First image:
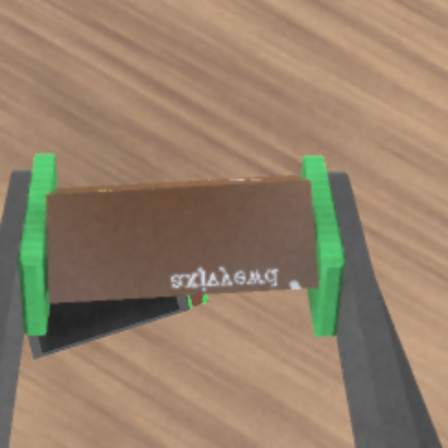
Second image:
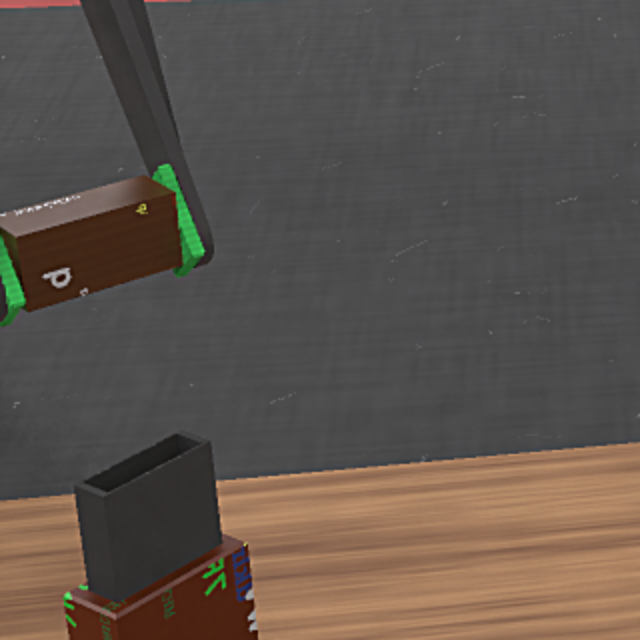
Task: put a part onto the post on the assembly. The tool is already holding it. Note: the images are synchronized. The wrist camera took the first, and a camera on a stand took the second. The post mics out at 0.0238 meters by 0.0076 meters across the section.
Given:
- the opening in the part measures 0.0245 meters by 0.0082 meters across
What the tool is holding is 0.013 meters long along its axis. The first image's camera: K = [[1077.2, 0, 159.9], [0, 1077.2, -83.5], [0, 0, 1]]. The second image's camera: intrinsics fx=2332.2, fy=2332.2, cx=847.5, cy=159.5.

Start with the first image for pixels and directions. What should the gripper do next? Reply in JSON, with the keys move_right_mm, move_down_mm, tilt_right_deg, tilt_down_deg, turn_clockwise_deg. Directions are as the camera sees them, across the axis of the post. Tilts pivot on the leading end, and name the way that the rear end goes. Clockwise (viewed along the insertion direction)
{"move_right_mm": -9.9, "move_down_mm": 14.7, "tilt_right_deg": 0, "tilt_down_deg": 0, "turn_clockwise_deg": -14}

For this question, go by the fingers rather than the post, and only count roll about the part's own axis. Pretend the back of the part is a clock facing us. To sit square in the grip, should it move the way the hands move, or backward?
It should move the way the hands move, 3°.

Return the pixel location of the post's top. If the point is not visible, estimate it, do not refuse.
[105, 308]

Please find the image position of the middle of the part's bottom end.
[178, 229]

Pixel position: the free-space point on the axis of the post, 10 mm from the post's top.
[101, 319]

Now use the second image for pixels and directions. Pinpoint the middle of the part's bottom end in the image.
[92, 279]

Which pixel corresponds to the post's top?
[143, 462]

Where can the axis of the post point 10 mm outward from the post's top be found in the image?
[136, 410]

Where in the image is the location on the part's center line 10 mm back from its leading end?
[84, 221]

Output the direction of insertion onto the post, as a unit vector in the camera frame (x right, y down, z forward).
[0.00, 0.93, 0.36]

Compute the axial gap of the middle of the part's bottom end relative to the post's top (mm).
43 mm

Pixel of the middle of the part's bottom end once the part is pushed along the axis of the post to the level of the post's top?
[123, 513]

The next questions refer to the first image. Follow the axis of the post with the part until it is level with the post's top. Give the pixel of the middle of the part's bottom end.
[172, 204]

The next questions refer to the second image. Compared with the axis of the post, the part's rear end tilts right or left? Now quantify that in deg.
0 degrees

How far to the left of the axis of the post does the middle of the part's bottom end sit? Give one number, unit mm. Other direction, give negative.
+4

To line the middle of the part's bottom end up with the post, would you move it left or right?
Right
